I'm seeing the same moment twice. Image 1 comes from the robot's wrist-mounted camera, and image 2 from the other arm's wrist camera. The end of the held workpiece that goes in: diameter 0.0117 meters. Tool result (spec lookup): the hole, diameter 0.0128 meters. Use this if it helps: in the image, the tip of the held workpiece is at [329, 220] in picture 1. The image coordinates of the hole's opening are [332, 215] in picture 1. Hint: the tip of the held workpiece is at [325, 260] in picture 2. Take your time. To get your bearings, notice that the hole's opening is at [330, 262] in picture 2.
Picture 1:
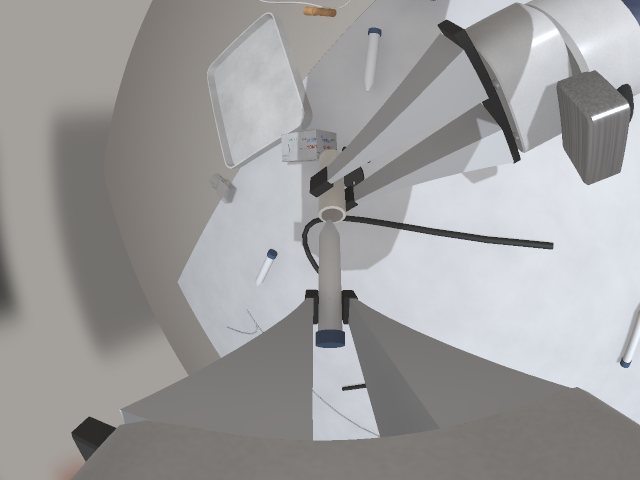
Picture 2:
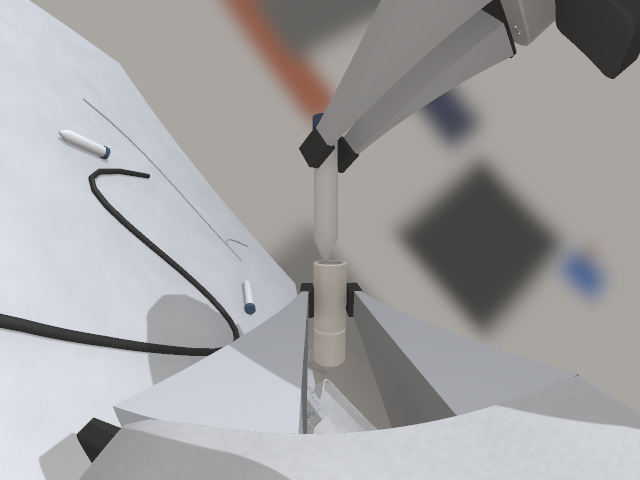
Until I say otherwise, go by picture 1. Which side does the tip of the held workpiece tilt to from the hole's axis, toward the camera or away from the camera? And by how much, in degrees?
0°
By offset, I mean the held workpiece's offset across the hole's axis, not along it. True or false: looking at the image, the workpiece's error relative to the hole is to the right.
False
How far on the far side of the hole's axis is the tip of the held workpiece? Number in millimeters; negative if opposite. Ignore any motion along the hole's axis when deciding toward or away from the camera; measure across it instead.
4.2
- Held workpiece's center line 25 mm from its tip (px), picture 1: [329, 257]
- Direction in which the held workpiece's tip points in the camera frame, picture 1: [0.00, -0.84, 0.54]
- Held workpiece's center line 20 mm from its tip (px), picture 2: [325, 219]
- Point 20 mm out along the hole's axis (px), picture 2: [330, 221]
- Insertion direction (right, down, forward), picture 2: [0.00, 1.00, 0.08]
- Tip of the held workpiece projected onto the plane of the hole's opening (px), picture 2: [325, 261]
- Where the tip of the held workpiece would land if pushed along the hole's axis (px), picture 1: [329, 220]
